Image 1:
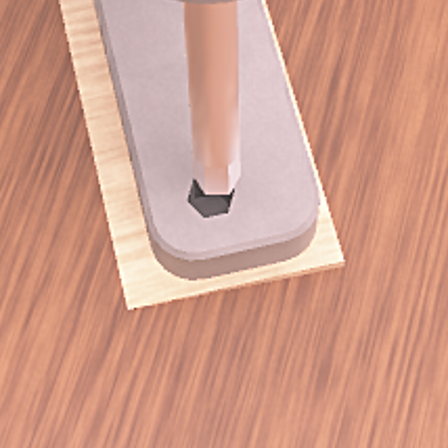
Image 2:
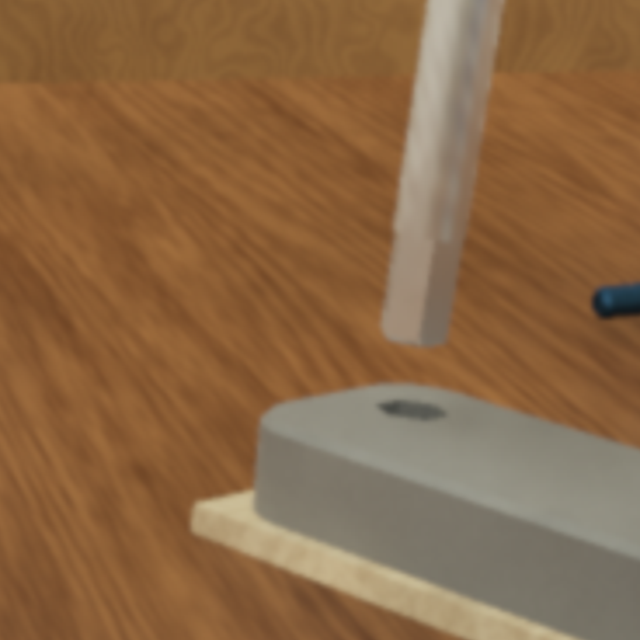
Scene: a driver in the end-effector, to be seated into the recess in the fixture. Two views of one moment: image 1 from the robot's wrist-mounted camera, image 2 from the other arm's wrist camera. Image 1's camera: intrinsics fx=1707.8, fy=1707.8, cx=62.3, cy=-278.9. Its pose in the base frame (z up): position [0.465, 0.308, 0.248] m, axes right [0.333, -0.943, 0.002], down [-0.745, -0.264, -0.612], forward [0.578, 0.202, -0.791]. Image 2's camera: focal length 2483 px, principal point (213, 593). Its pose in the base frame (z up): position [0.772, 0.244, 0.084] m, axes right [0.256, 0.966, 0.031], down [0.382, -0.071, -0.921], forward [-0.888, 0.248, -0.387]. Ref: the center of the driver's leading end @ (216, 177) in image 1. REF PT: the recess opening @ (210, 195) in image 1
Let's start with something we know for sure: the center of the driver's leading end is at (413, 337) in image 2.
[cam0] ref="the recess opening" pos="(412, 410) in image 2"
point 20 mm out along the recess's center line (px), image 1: (209, 139)
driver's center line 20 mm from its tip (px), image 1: (214, 112)
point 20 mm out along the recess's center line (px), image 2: (437, 197)
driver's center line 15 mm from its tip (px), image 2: (438, 177)
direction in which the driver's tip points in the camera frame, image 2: [-0.12, 0.92, 0.36]
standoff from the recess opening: 7.0 mm
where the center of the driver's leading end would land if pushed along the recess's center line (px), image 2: (404, 410)
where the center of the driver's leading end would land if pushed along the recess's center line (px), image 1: (217, 195)
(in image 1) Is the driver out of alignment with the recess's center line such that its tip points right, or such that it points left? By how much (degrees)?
0.8° right
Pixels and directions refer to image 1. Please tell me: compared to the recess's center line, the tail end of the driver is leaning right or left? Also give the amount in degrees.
0.8° left
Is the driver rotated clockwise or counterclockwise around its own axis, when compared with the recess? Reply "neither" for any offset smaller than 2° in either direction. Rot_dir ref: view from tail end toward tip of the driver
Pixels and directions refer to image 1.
clockwise
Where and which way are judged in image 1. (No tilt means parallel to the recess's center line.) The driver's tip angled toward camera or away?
toward
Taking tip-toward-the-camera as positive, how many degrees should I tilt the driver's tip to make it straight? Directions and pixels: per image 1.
-2.5 degrees
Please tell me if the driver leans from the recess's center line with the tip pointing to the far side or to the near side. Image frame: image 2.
far side
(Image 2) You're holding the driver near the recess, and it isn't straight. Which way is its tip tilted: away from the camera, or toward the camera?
away
